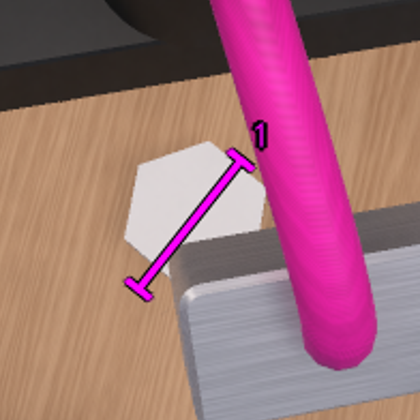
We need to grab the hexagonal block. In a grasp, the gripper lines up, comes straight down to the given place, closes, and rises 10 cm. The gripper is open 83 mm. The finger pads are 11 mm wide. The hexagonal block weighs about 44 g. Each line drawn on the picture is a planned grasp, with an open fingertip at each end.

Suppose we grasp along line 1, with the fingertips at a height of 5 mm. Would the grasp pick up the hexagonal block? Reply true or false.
true
